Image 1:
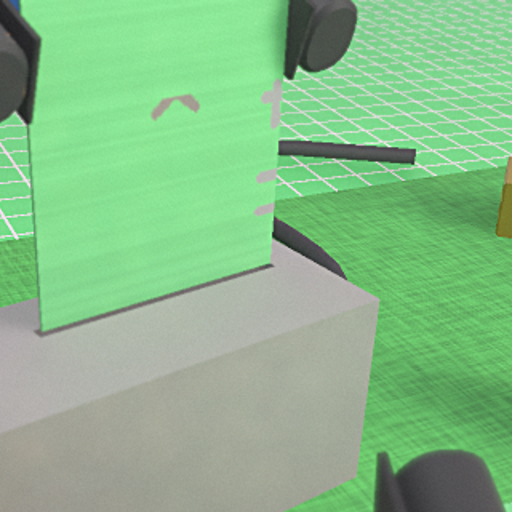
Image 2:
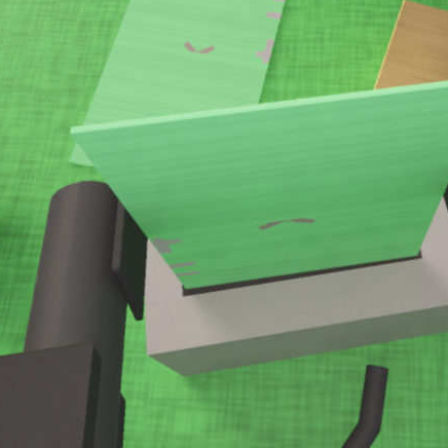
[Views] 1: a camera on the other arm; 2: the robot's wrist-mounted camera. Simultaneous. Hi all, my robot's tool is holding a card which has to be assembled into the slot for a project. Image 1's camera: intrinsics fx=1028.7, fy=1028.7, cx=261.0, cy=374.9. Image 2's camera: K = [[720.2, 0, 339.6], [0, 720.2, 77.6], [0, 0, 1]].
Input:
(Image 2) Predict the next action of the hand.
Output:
It's lined up and straight, so push it straight in.
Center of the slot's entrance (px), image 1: (162, 296)
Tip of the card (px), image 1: (163, 294)
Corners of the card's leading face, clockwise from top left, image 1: (46, 328), (262, 263), (265, 265), (49, 330)
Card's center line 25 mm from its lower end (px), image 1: (164, 176)
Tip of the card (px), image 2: (302, 270)
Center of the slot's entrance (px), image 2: (303, 270)
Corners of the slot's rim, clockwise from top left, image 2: (181, 283), (419, 245), (422, 258), (182, 296)
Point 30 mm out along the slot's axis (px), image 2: (298, 235)
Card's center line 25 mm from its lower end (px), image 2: (299, 239)
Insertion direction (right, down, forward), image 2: [-0.01, 0.47, 0.88]
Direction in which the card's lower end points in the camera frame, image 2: [-0.02, 0.48, 0.88]
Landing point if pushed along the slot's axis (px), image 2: (303, 270)
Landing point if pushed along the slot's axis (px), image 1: (163, 296)
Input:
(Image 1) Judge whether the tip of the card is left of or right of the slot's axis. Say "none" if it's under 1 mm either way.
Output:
none
